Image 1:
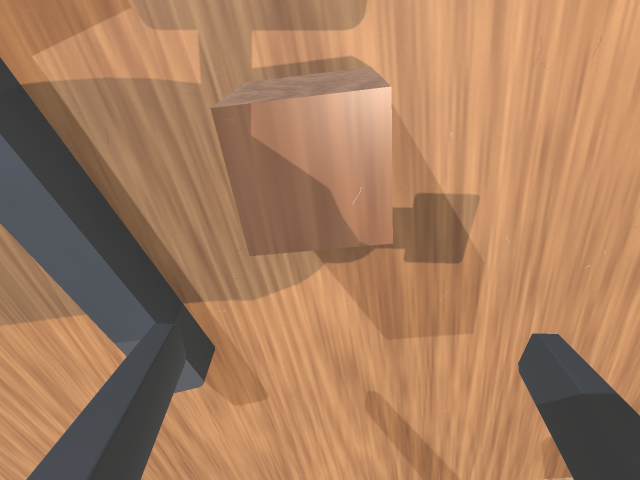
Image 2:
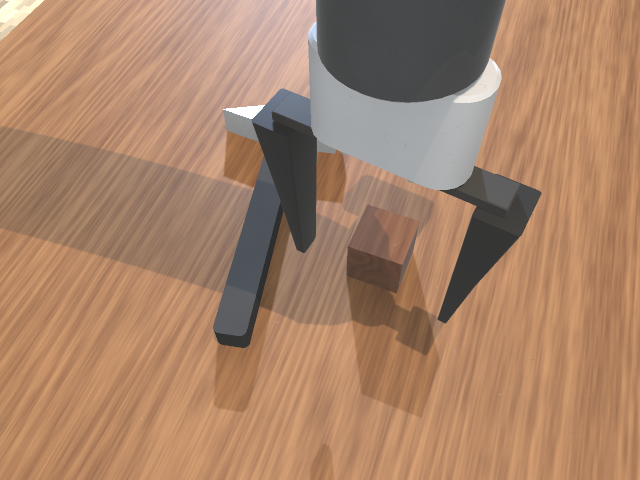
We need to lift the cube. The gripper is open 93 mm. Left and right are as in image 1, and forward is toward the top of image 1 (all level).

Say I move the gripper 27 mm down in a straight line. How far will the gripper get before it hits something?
All the way
